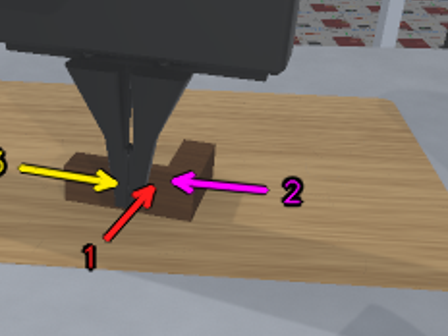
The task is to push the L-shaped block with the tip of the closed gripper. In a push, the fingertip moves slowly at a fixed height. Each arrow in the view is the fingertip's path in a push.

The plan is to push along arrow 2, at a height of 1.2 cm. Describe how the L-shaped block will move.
It slides along with almost no turn.
